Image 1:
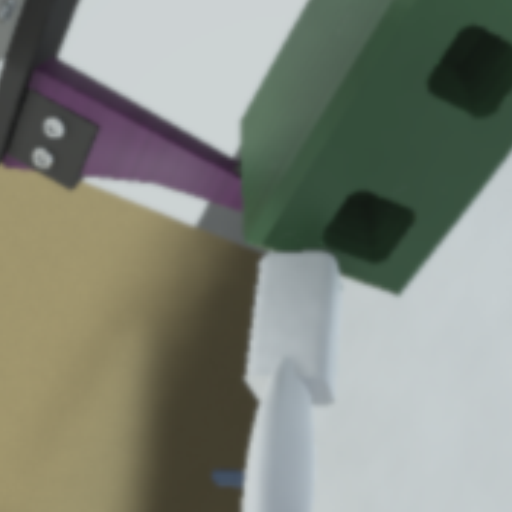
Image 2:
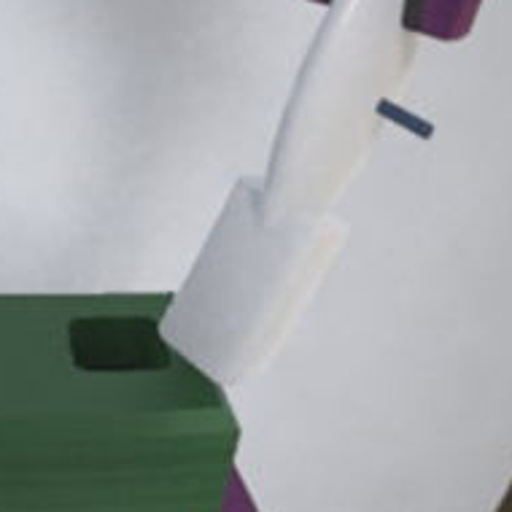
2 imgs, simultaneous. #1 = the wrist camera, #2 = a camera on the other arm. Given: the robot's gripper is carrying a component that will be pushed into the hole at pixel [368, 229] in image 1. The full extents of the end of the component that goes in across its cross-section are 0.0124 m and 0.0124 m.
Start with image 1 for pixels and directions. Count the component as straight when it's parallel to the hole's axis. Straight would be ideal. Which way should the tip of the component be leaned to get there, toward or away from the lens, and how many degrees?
Away from the lens, 17°
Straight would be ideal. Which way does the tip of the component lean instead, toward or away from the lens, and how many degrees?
Toward the lens, 17°
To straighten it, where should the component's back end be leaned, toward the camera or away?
It should be leaned toward the camera.
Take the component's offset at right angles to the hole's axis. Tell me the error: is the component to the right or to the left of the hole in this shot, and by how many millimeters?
To the left, 12.0 millimeters
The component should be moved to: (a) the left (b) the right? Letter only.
b
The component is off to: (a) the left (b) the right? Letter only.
a
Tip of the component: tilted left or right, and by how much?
Right by 12°
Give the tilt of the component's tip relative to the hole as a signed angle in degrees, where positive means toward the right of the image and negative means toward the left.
+12°
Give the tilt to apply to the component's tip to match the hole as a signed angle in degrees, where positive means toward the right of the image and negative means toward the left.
-12°
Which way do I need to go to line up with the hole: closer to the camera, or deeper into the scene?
Closer to the camera.
